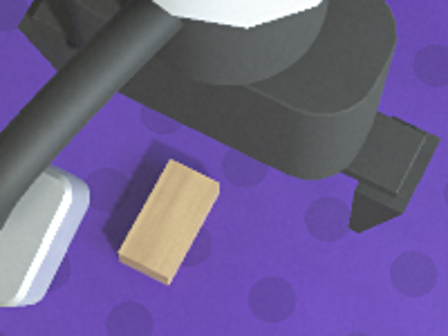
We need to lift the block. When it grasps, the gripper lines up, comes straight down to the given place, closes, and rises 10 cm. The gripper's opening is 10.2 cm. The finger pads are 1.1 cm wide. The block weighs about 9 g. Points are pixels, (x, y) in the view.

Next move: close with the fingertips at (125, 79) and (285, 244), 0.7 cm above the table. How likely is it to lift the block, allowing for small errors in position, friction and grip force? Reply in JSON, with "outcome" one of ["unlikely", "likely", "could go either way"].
{"outcome": "unlikely"}
